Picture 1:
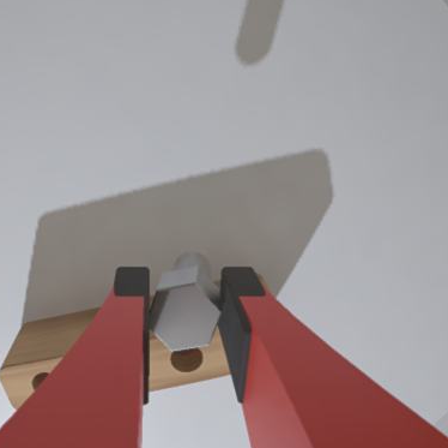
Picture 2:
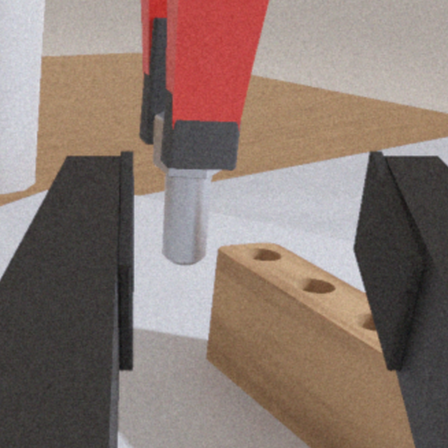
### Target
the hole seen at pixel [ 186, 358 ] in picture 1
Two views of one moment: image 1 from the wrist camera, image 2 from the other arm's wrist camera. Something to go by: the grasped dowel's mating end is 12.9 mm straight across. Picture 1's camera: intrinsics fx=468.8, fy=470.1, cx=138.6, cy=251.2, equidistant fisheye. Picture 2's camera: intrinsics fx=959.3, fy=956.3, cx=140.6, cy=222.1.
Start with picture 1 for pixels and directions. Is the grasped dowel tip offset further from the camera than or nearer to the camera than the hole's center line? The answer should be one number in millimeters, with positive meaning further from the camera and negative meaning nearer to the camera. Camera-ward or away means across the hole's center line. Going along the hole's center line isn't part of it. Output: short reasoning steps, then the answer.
Picture 1: leading end at x=192, y=268, hole at x=186, y=358
Picture 2: leading end at x=183, y=258, hole at x=313, y=285
Let g be the gap along the axis, d the offset away from picture 1's camera, and s the offset to the right in picture 1
s ≈ 7.4 mm
In picture 1 it looks -30.2 mm out along the axis: 0.54 g + 0.84 d - 0.03 s = -30.2
In picture 2 it looks 2.4 mm out along the axis: 0.94 g + 0.19 d + 0.27 s = 2.4
Solving: g = 8.8 mm, d = -41.3 mm
=> -41.3
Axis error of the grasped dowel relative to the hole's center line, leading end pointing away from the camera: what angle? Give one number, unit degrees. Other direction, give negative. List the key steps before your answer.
If it were straight, the grasped dowel would be seen about 22° from end-on
It's seen about 17° from end-on
Its back end leans 22 - 17 = 5° nearer to the camera, so its leading end points further from the camera
=> 5
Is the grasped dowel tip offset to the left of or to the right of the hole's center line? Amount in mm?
Right, 7.4 mm
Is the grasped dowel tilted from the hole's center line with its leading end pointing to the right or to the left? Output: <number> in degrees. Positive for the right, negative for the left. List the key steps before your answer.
Leading end at x=192, y=268
30 mm back along its center line: x=186, y=299
If it were straight, that would be at x=201, y=306
The difference has a component of 12.9 px to the left
At about 3.54 px/mm, that's 12.9 / 3.54 = 3.6 mm
Its back end leans asin(3.6 / 30) = 7° that way, so its leading end points to the right
=> 7
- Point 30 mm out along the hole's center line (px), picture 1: x=192, y=405
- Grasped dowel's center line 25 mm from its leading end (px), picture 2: x=188, y=179
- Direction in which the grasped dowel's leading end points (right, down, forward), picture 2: [-0.03, 0.90, 0.43]
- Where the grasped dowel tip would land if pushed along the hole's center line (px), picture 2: x=180, y=286
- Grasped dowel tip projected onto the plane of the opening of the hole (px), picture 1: x=190, y=259
